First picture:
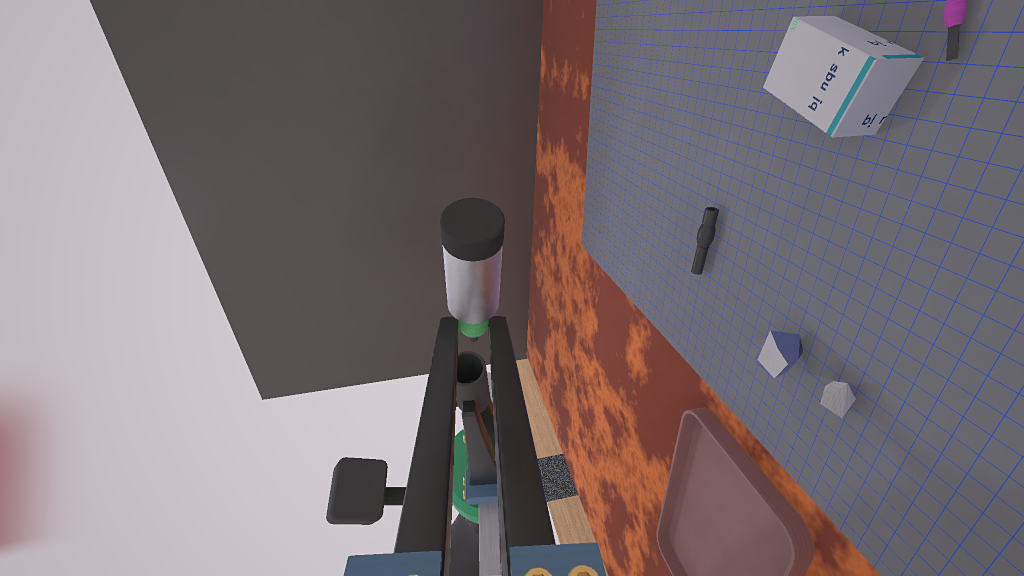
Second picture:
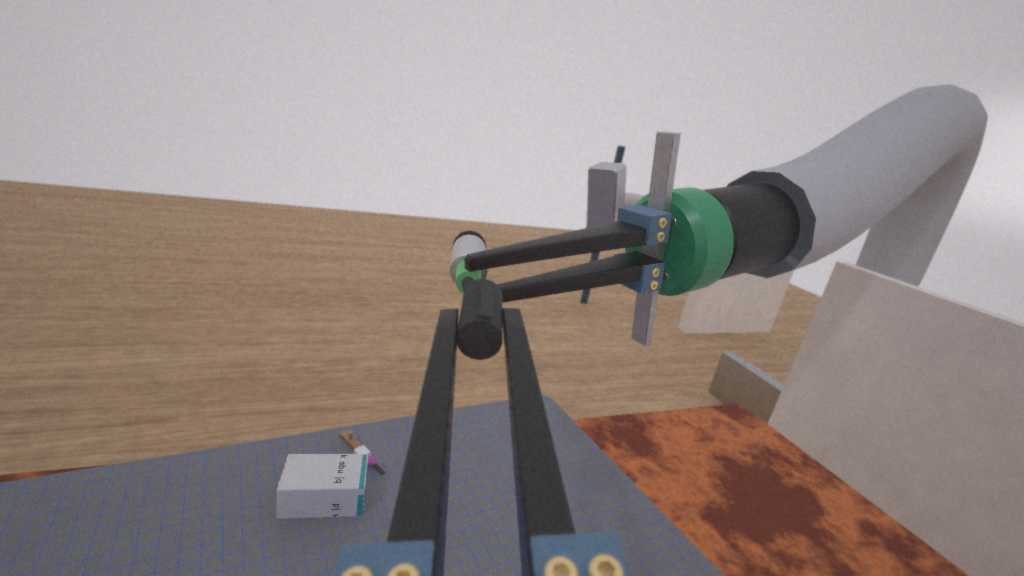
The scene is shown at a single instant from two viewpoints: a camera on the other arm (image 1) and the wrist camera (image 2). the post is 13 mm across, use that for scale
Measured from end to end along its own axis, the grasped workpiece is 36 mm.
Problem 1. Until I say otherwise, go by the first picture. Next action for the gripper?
Tilt the grasped workpiece's back end 4° to the left and 3° nearer to the camera, pivoting on its leading end. Shift the grasped workpiece 3.3 mm to the right and 6.8 mm further from the camera. Then guide it straight on.
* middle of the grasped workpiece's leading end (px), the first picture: (466, 368)
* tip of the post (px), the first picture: (473, 338)
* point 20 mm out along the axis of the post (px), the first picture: (473, 360)
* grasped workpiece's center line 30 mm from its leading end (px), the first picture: (472, 393)
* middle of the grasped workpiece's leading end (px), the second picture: (482, 296)
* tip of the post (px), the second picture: (467, 290)
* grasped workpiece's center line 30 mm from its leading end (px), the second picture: (480, 332)
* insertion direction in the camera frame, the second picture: [-0.07, -0.37, 0.92]
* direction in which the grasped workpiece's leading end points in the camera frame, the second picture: [-0.02, -0.44, 0.90]
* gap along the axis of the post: 14.0 mm
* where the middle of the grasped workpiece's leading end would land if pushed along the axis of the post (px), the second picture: (482, 284)
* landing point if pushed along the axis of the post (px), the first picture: (466, 352)

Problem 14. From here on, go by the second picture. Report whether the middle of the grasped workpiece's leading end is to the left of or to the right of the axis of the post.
right

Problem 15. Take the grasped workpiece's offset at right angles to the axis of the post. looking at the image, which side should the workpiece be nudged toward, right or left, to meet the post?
left

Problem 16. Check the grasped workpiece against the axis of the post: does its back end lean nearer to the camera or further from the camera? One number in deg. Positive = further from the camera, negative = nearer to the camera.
4

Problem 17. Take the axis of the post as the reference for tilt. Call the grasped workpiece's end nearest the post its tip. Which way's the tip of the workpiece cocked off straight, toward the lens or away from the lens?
Toward

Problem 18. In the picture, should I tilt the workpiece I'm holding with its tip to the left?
Yes

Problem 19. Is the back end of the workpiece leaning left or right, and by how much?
Left, 3°
